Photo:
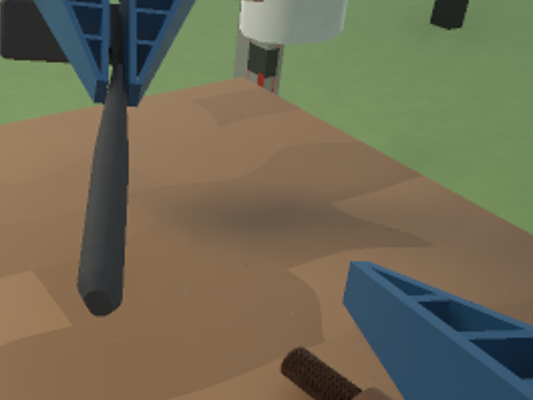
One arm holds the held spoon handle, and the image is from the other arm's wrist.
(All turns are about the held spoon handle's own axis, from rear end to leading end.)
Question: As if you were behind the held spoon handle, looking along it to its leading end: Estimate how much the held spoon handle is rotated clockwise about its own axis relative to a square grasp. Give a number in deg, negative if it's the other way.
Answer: 27

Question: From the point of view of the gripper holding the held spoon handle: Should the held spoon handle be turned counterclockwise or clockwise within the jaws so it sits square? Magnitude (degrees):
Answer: counterclockwise, 27 degrees
